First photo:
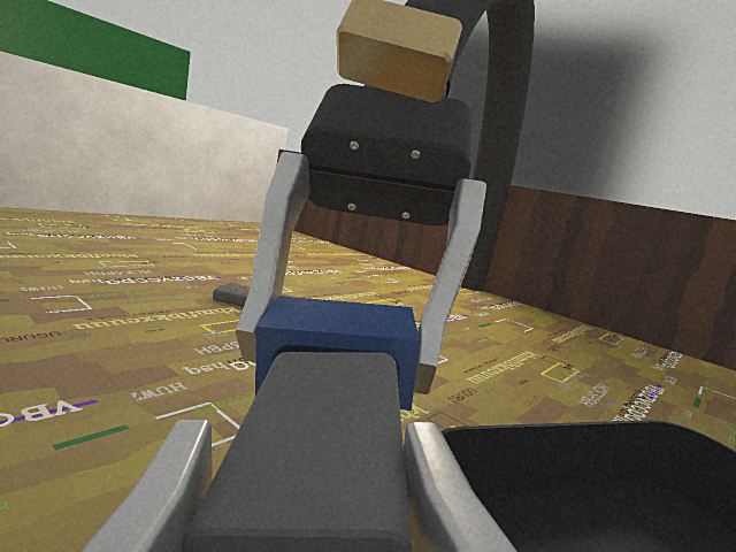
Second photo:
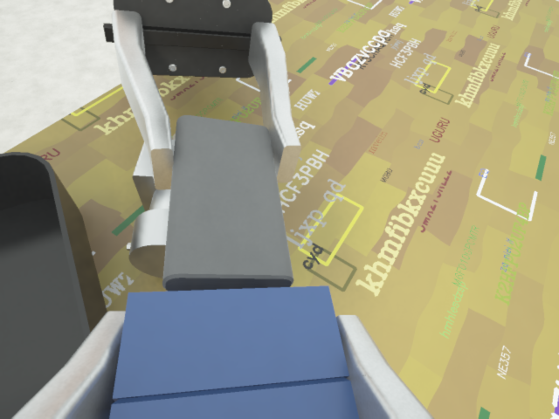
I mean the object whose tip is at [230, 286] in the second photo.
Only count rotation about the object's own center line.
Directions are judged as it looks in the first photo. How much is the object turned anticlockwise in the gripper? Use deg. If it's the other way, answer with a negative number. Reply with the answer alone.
5

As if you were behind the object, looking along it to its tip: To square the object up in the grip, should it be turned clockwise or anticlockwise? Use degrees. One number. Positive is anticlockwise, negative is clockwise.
-5
